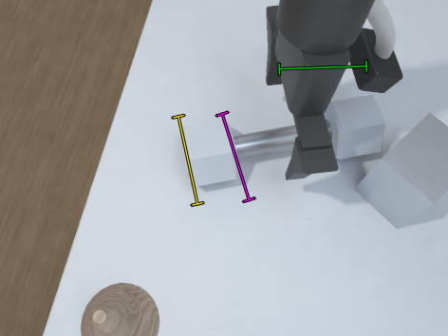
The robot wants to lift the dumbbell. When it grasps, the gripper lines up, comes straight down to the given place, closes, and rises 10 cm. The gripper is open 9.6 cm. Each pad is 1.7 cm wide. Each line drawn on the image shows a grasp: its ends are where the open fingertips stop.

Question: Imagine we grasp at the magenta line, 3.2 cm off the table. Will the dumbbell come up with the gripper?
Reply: No
